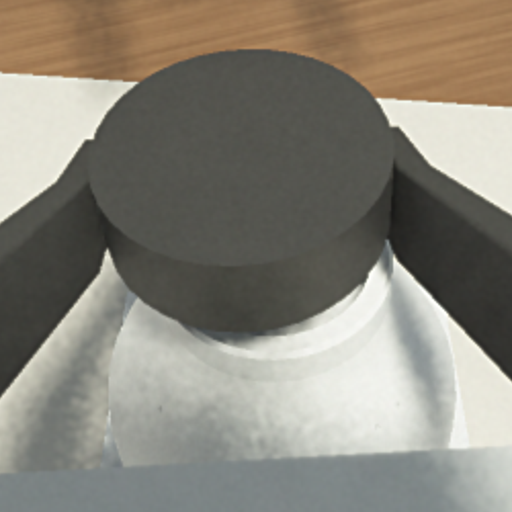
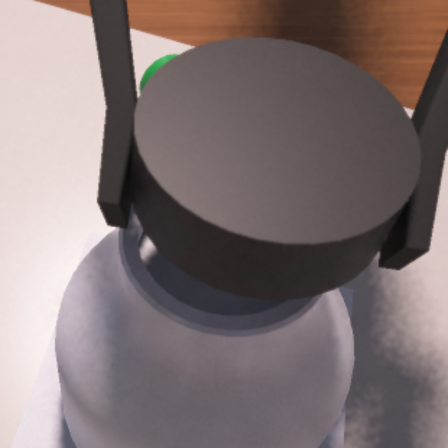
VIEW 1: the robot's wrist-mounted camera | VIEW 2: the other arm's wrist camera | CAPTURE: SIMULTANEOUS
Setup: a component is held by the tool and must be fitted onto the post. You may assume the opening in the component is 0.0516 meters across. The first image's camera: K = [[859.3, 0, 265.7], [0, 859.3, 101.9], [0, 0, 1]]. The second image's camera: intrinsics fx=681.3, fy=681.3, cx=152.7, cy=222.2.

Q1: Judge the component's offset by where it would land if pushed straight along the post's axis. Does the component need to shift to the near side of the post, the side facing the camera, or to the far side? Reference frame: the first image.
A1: far
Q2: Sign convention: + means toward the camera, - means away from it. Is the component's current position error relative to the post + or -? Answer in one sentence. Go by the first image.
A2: The error is +.
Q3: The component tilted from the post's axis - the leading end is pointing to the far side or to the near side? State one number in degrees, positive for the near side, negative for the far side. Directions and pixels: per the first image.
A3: 0
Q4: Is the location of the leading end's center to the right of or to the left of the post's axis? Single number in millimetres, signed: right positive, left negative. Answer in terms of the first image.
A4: -4.9
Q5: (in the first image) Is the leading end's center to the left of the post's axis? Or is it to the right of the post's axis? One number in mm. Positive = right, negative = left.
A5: -4.9
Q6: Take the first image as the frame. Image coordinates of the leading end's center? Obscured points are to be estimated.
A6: (247, 211)
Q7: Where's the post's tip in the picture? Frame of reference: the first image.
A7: (274, 252)
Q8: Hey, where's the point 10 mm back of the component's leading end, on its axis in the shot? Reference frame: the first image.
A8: (243, 176)
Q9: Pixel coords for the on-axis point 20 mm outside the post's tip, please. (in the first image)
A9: (270, 188)
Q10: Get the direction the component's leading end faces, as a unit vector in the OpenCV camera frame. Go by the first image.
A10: [0.05, 0.75, 0.66]
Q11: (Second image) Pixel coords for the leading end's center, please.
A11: (259, 189)
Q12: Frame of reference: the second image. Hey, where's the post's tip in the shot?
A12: (225, 238)
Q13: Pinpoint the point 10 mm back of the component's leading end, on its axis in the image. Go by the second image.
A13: (267, 158)
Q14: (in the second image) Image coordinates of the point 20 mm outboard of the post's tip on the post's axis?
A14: (238, 183)
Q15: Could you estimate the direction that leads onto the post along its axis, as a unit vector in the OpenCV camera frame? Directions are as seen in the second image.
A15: [-0.05, 0.60, 0.80]
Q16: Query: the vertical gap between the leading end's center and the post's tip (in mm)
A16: 16.3
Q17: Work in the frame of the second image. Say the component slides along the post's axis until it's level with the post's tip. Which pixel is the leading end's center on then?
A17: (247, 233)
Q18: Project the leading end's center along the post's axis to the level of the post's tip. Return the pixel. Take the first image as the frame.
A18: (251, 262)
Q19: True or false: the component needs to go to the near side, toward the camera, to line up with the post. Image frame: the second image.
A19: True
